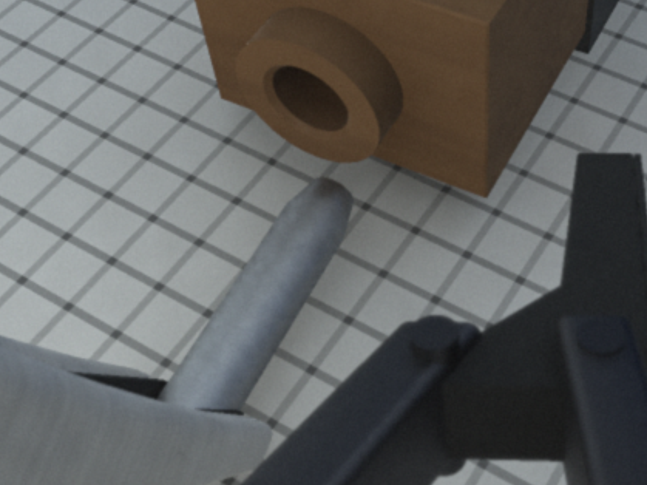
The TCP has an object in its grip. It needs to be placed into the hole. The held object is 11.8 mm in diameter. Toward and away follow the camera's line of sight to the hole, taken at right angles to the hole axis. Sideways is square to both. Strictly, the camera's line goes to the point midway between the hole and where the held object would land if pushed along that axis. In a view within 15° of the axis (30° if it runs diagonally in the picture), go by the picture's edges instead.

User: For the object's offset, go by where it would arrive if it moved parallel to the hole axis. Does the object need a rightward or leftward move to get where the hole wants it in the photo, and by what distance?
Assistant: Leftward, 13.0 mm
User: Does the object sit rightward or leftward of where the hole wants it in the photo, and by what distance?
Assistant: Rightward, 13.0 mm
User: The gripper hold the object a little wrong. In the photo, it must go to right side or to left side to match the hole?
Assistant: Left side
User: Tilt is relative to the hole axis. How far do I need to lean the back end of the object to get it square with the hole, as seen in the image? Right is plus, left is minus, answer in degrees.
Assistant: -3°
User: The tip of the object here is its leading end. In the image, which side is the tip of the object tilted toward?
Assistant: Left
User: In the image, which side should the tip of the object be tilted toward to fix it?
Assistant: Right
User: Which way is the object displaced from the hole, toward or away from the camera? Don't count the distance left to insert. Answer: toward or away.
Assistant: away
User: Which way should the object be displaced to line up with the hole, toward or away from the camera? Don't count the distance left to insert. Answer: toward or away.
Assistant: toward
